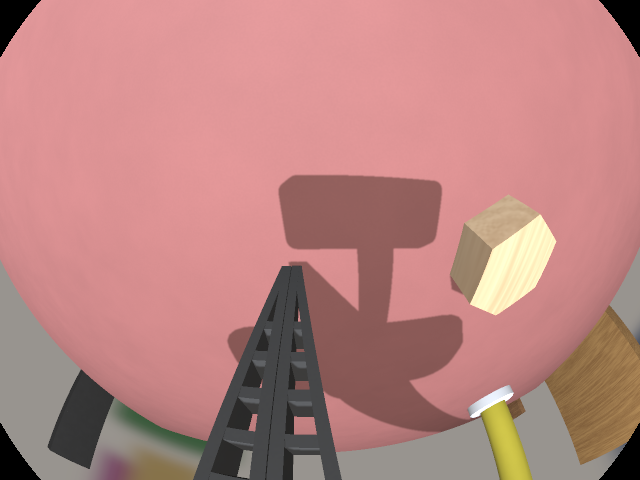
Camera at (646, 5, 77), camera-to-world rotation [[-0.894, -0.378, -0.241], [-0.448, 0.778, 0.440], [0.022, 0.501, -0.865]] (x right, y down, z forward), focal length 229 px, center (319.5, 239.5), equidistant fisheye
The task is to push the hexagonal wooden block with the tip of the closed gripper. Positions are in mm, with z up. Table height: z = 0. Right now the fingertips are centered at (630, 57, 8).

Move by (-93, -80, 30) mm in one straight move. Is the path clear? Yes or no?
Yes
